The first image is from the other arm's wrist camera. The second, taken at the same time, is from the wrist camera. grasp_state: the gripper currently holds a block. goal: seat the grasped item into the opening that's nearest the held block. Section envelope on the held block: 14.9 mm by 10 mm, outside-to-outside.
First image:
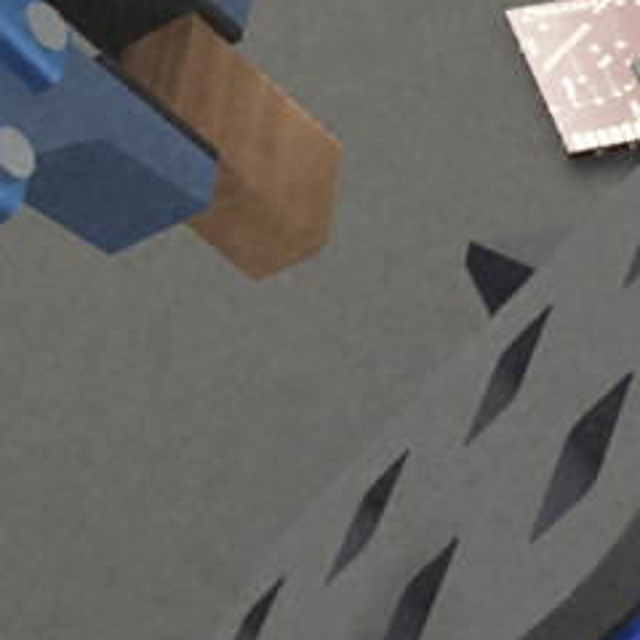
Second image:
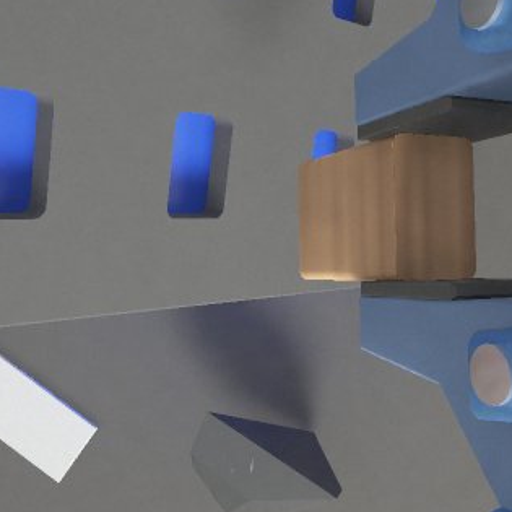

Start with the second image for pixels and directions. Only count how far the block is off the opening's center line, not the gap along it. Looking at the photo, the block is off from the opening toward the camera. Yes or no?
No

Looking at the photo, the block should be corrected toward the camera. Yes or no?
Yes

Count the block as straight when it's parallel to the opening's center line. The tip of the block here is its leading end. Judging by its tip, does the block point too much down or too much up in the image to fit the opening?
down

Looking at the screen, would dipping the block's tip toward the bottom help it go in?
No

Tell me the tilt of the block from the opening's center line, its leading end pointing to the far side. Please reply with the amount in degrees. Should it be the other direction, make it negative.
23

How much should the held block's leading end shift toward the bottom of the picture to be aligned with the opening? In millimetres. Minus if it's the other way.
-3.2

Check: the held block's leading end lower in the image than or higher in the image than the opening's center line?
Lower
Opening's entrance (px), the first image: (507, 375)
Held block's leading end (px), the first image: (297, 212)
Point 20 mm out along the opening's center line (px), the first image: (347, 267)
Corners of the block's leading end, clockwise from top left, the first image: (270, 176), (343, 141), (325, 250), (251, 284)
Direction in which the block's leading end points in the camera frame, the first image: [0.55, 0.51, 0.66]
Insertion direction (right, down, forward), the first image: [0.79, 0.54, 0.29]
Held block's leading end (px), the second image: (333, 220)
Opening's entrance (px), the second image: (200, 167)
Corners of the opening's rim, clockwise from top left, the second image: (177, 110), (234, 118), (222, 218), (166, 218)
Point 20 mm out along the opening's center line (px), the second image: (295, 187)
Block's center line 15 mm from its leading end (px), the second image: (398, 212)
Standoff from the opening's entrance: 26.9 mm
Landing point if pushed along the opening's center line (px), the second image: (201, 189)
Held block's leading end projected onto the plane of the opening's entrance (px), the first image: (513, 357)
